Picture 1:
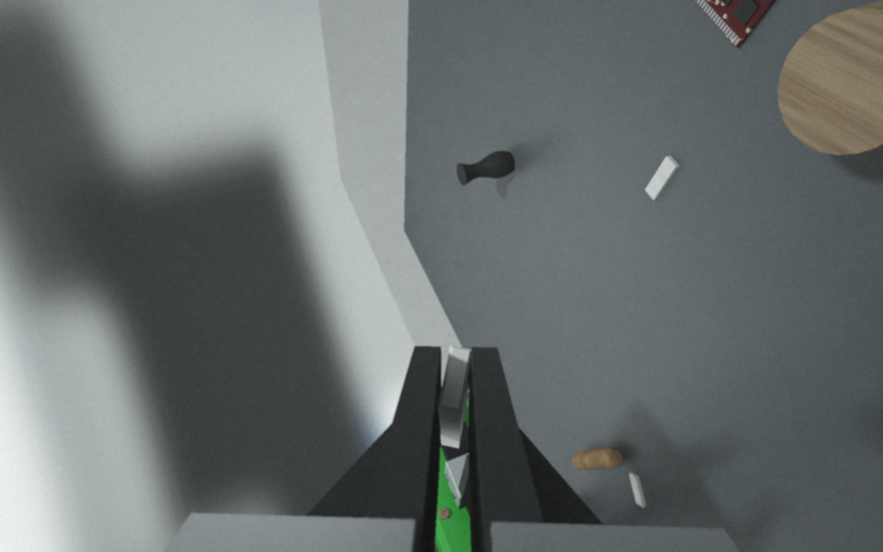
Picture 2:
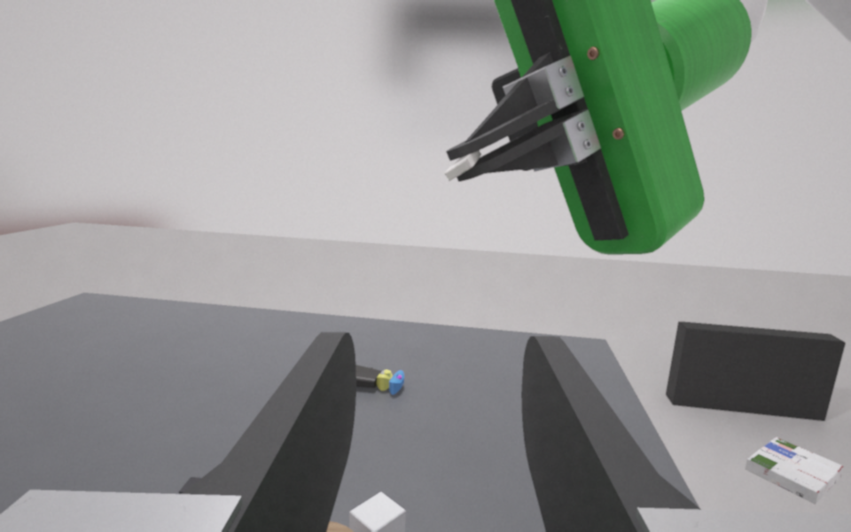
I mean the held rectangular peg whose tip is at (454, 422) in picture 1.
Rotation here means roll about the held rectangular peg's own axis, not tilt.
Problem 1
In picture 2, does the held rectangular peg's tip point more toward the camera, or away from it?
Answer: toward

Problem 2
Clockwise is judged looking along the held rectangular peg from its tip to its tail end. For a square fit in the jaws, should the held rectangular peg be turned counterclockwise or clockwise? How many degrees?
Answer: 10 degrees clockwise

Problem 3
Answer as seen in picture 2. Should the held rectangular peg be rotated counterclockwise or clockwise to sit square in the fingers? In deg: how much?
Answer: 10 degrees clockwise
